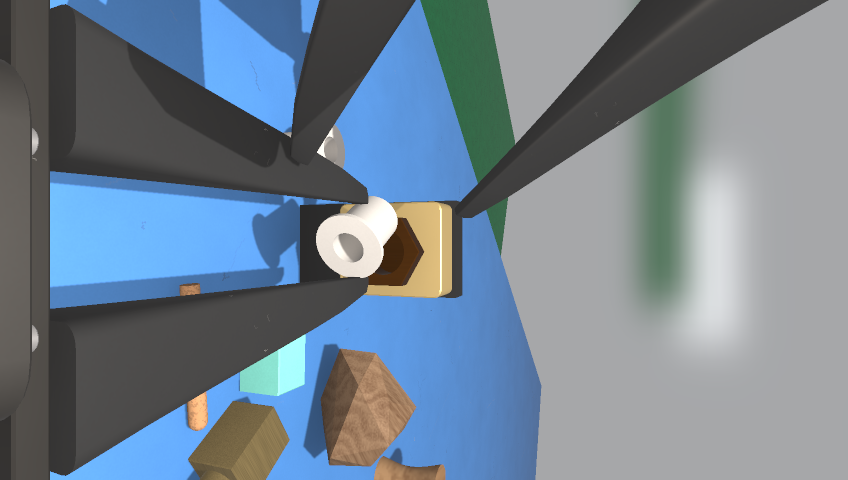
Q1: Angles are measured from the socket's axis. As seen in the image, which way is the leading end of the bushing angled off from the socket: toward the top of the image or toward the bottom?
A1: top
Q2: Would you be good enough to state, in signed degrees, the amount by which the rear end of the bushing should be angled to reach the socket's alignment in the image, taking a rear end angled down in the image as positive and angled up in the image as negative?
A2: -27°
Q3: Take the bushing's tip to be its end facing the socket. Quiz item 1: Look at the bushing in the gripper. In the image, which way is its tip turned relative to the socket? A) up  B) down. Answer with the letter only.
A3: A
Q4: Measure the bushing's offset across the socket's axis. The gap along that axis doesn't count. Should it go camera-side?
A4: Yes.
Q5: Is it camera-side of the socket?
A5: No.
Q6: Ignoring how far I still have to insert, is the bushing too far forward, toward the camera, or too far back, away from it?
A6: It's too far back.
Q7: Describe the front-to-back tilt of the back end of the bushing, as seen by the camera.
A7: Leaning toward the camera
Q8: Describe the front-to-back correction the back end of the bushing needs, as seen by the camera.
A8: Leaning away from the camera
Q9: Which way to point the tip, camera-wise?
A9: Toward the camera.
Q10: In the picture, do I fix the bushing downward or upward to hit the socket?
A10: Fix it downward in the picture.
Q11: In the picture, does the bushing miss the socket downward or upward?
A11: It misses upward in the picture.
